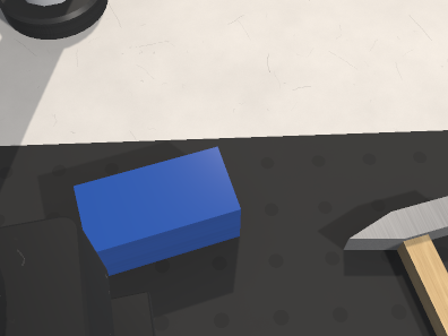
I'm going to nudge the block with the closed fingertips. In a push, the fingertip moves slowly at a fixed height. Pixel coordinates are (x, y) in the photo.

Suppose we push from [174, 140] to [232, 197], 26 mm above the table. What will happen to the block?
It slides, and turns clockwise by about 35° (seen from above).
